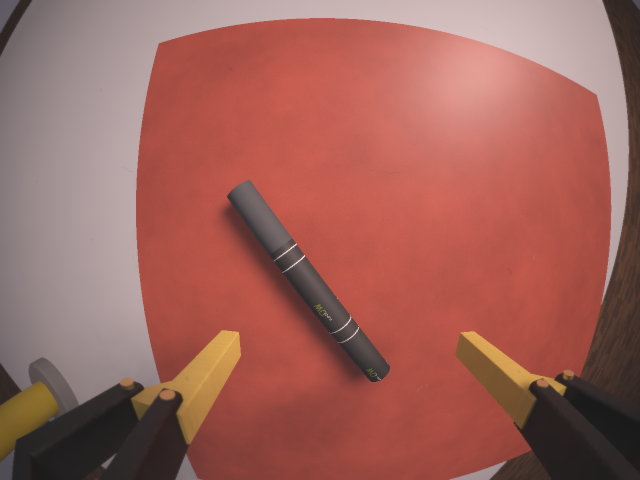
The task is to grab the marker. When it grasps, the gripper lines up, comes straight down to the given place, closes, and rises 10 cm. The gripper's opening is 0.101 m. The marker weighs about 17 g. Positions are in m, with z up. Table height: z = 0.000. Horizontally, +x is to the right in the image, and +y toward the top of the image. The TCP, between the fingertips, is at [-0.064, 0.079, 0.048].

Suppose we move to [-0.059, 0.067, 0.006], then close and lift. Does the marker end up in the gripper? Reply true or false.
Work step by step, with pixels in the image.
Open fingertips: [269, 331] and [431, 332]
Their height above the table: 0.006 m
Way in: clear.
The fingers overlap it by 0.010 m from their tips.
Width at the pads: 0.029 m
Once gripped, the pads press on it head-on.
Weight: about 17 g
Center of mass: [312, 289], 0.036 m horizontally from the middle of where it's gripped
The pads can hold that.
Answer: true

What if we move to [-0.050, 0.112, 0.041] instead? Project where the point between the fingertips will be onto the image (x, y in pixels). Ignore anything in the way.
[386, 275]

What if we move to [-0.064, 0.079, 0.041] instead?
[352, 343]

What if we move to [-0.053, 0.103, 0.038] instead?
[375, 294]

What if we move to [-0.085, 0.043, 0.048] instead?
[305, 411]

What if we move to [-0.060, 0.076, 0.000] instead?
[351, 317]

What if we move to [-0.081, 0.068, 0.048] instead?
[313, 372]
